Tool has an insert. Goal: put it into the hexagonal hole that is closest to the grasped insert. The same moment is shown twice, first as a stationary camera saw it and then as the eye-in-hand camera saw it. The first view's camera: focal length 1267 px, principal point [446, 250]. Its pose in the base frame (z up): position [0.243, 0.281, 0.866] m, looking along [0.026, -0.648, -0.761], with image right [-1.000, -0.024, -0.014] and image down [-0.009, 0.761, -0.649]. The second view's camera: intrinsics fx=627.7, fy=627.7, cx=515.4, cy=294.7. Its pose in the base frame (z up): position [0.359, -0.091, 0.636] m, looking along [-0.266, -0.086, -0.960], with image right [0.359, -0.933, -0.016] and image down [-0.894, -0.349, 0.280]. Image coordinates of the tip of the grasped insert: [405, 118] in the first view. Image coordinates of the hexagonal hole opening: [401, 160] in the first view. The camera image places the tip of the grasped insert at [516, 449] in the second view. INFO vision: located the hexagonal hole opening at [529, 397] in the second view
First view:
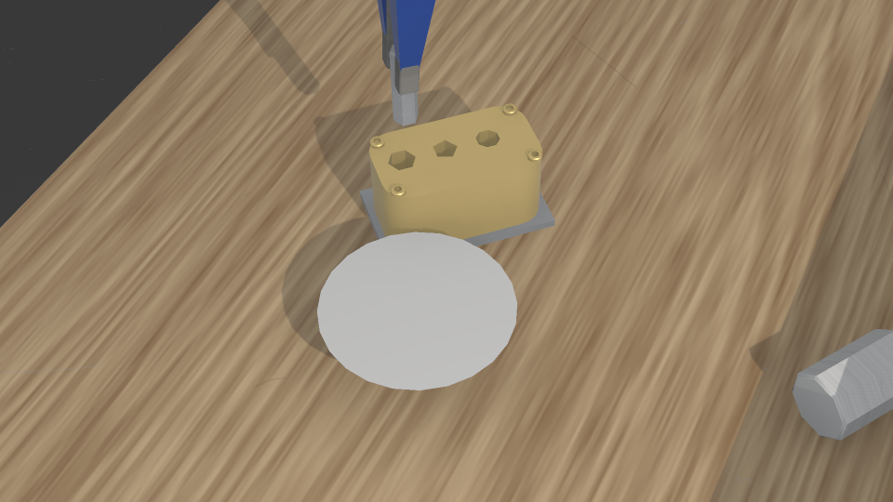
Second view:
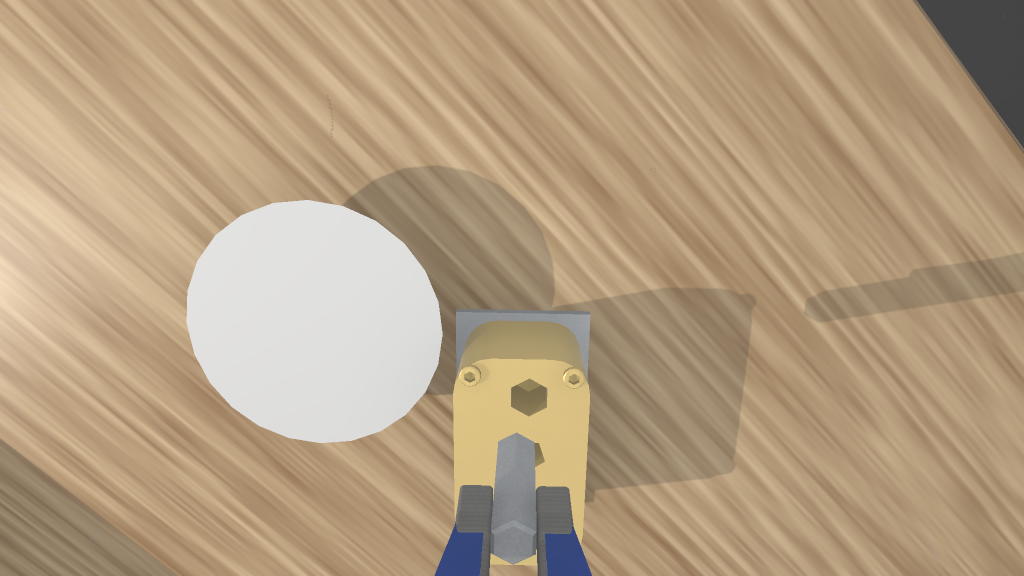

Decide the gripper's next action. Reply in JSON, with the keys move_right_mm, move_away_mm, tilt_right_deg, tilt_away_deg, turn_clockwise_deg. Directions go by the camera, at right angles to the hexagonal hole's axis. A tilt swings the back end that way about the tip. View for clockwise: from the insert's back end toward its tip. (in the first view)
{"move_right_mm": -2.9, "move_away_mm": 2.9, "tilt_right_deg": 0, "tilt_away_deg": 0, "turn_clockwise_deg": 0}
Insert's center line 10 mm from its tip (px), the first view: [405, 101]
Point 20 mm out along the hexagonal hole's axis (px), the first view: [400, 128]
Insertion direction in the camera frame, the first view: [0.01, 0.65, 0.76]
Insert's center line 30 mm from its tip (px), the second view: [514, 517]
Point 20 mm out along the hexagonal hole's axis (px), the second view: [529, 428]
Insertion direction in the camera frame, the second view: [0.02, -0.28, 0.96]
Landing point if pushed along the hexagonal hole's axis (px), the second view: [517, 403]
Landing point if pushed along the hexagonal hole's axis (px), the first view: [408, 164]
